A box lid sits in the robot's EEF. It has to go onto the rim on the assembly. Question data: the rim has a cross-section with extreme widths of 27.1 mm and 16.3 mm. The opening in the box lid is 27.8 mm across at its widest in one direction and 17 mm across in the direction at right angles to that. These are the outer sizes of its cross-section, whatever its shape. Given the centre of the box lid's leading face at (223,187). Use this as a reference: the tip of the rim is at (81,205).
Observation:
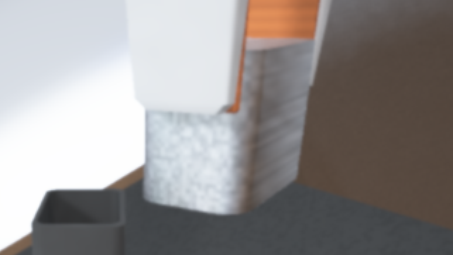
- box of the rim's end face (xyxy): [28, 188, 125, 227]
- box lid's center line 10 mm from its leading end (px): (227,132)
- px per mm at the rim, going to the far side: 1.5
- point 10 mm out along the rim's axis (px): (79,150)
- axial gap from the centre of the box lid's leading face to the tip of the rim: 0.0026 m
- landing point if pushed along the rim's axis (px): (221,200)
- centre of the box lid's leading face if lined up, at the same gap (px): (81,191)
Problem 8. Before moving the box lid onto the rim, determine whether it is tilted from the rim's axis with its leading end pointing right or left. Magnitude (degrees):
right, 1°
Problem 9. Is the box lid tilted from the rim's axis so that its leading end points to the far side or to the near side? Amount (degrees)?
far side, 2°
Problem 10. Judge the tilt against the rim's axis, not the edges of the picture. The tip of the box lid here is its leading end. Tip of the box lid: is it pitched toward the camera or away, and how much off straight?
Away, 2°
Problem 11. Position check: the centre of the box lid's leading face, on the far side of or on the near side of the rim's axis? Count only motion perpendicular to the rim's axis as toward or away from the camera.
far side
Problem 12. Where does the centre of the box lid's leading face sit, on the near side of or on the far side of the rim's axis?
far side
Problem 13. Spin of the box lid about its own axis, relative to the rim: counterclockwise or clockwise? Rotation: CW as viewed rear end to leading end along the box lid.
clockwise
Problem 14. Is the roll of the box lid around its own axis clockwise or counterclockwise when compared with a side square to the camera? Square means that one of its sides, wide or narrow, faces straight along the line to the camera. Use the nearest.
clockwise
